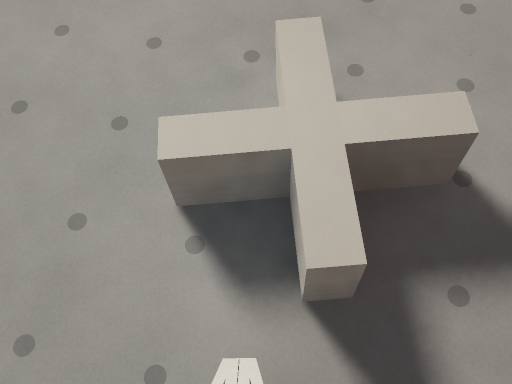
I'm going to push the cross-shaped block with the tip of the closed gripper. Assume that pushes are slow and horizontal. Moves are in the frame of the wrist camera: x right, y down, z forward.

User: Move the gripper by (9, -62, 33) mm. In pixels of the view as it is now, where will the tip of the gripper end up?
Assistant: (270, 138)

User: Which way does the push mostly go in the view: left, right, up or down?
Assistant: up

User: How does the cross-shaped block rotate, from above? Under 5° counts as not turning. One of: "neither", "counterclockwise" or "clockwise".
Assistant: clockwise
